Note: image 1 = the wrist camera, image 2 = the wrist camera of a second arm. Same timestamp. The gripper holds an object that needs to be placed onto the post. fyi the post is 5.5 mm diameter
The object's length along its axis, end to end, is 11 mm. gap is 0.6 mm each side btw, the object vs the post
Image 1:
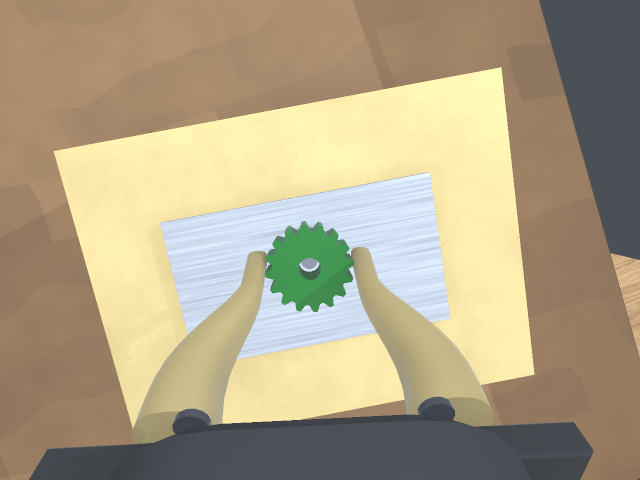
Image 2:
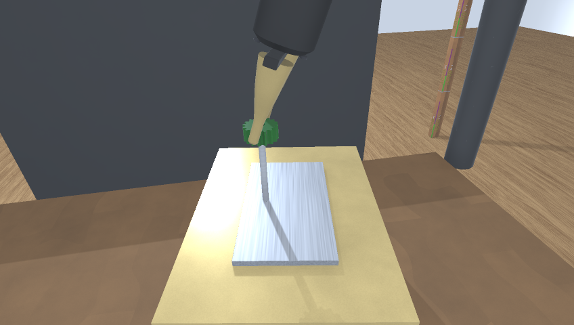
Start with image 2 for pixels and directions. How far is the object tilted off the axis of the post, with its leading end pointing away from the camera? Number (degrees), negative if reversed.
0

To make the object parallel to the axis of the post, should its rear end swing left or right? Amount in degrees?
0 degrees
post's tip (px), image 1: [309, 261]
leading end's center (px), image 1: [309, 261]
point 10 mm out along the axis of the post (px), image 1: [309, 267]
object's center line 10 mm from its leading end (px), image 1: [309, 268]
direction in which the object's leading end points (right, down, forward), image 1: [-0.03, -0.15, 0.99]
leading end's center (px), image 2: [261, 138]
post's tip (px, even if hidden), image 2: [261, 139]
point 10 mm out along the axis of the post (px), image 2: [260, 127]
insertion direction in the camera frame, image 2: [0.02, 0.85, 0.52]
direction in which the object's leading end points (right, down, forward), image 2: [0.03, 0.85, 0.52]
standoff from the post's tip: 0.7 mm
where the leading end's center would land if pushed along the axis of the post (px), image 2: [261, 139]
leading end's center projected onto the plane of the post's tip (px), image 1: [309, 261]

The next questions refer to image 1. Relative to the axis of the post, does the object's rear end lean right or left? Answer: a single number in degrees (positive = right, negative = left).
0
